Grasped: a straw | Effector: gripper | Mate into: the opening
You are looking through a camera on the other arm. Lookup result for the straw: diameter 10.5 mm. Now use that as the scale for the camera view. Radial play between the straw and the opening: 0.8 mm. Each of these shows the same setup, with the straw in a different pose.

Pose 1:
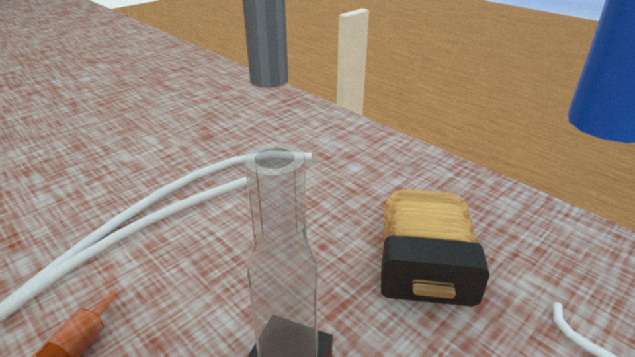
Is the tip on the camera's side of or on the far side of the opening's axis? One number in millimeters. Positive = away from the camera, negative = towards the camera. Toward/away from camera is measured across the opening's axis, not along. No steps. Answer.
0.0
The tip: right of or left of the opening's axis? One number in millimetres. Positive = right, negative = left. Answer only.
0.0
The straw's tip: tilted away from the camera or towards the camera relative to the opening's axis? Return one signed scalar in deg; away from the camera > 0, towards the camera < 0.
0
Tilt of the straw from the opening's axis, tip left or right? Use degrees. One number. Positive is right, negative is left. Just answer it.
0
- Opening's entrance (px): (274, 157)
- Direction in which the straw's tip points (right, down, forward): [0.00, 0.82, 0.57]
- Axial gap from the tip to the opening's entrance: 25.1 mm

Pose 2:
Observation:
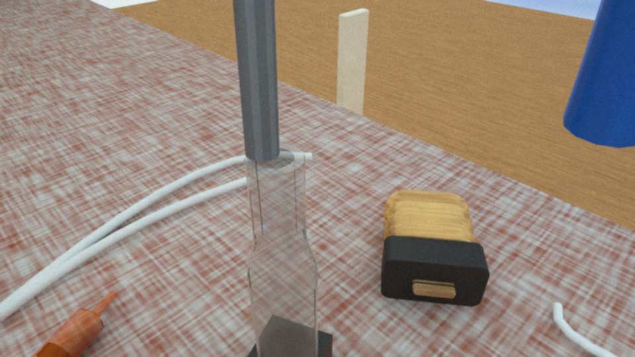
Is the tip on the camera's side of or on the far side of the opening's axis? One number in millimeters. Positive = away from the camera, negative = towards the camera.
0.9
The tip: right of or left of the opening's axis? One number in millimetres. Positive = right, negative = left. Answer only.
-3.6
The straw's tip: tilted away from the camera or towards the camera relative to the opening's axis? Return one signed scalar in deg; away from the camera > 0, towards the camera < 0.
-2
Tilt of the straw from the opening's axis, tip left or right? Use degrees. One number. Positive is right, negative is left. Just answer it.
-1
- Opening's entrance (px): (274, 157)
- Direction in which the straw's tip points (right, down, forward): [-0.02, 0.84, 0.55]
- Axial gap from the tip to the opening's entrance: 1.6 mm

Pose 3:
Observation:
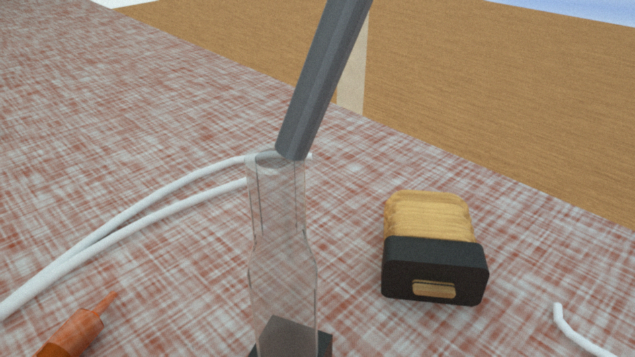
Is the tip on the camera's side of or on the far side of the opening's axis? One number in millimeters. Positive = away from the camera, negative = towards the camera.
0.6
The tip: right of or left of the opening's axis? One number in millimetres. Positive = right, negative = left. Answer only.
5.1
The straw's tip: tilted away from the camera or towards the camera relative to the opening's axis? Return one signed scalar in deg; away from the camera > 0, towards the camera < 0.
5
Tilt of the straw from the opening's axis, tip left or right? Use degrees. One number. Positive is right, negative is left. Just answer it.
-20
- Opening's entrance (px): (274, 157)
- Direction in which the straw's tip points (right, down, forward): [-0.34, 0.74, 0.58]
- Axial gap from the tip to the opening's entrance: 2.2 mm

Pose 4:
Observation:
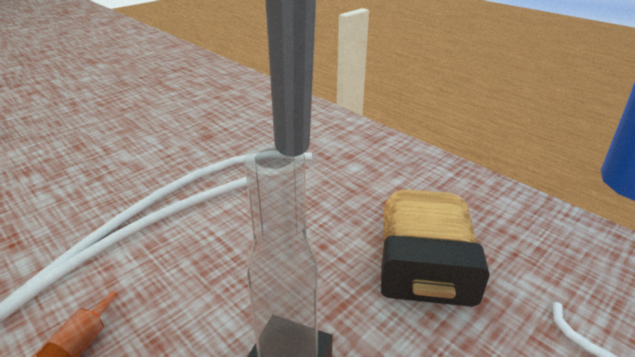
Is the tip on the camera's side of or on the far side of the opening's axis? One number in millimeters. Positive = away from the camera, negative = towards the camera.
-1.5
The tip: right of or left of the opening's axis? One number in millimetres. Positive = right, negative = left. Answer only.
5.5
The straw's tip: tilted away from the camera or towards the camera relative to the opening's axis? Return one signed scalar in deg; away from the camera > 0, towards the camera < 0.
22
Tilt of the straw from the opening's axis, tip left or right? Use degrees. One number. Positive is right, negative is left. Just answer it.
-1
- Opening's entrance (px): (274, 157)
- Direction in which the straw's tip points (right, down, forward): [-0.04, 0.55, 0.83]
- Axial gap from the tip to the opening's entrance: 6.0 mm

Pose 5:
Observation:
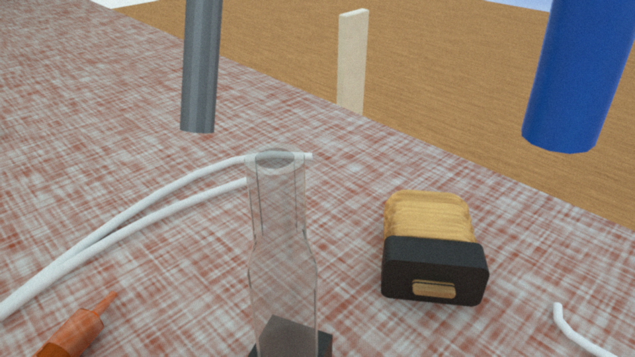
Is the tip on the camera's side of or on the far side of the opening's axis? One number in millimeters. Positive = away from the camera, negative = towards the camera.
13.0
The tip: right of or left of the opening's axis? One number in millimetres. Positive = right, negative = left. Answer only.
-22.5
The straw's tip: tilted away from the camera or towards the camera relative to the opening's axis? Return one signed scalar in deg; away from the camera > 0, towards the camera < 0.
-20
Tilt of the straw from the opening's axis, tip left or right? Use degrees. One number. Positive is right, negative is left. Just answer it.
-11
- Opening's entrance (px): (274, 157)
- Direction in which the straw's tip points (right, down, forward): [-0.12, 0.97, 0.23]
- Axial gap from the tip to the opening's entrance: 5.2 mm

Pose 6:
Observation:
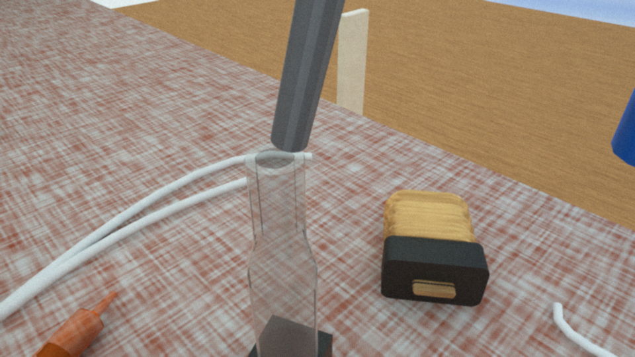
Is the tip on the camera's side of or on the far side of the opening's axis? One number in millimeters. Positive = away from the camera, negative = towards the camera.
-8.9
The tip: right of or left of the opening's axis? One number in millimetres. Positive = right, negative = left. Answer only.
4.5
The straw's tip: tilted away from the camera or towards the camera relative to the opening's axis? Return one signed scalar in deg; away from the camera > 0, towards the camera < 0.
10
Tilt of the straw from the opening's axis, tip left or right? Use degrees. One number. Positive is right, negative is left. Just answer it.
-12
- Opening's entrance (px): (274, 157)
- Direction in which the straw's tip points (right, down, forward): [-0.22, 0.71, 0.67]
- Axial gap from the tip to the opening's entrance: 11.1 mm

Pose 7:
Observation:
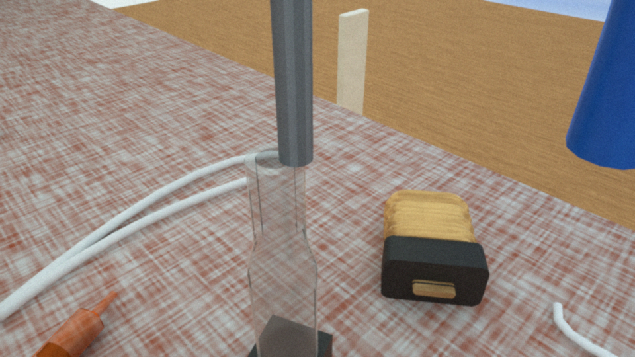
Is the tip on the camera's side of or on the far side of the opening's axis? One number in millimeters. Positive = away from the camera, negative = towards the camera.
-1.0
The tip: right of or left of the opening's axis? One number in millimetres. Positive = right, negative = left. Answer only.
6.5
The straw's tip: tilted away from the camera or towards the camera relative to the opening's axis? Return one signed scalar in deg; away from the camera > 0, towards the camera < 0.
-1
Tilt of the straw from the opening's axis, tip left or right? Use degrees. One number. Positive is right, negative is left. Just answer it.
0
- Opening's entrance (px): (274, 157)
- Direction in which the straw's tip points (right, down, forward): [0.00, 0.83, 0.56]
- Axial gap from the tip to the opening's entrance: 0.2 mm

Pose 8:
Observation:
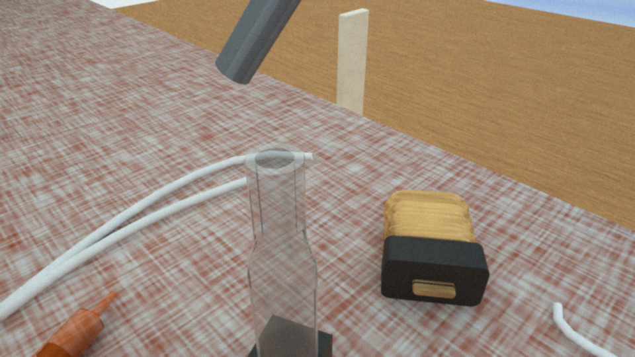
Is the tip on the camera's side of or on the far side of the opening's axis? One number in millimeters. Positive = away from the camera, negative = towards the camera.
2.4
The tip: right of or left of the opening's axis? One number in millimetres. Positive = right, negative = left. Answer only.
-9.7
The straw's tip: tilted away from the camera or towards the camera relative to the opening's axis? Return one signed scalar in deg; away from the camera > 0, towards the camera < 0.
7
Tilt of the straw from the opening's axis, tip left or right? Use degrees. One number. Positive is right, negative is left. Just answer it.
-34
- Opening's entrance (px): (274, 157)
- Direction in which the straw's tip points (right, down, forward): [-0.57, 0.67, 0.48]
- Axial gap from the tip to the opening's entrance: 27.2 mm
